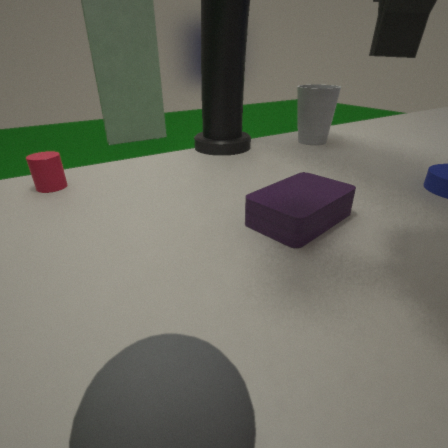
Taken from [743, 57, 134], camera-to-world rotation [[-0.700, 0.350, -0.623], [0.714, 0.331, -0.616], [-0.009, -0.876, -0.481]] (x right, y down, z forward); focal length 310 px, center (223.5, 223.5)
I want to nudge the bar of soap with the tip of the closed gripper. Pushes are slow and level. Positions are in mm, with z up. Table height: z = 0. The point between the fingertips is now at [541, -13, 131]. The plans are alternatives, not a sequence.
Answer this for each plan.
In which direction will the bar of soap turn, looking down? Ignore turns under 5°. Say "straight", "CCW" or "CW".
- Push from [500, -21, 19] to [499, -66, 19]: CCW
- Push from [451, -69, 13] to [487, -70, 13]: straight
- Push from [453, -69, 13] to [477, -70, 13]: straight
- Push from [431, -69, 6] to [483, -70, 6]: straight
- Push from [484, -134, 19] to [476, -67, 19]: CW
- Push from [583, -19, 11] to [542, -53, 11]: CW
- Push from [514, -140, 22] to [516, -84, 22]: straight
